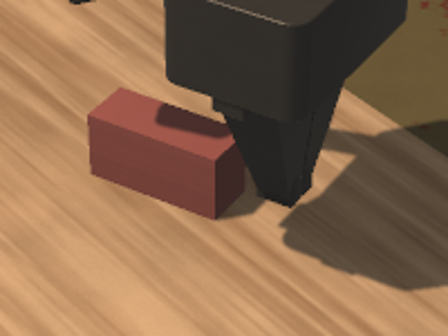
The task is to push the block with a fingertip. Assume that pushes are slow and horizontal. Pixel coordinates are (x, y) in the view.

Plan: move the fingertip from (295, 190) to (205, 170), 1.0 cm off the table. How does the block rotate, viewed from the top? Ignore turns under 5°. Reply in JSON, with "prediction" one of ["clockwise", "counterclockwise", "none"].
{"prediction": "none"}
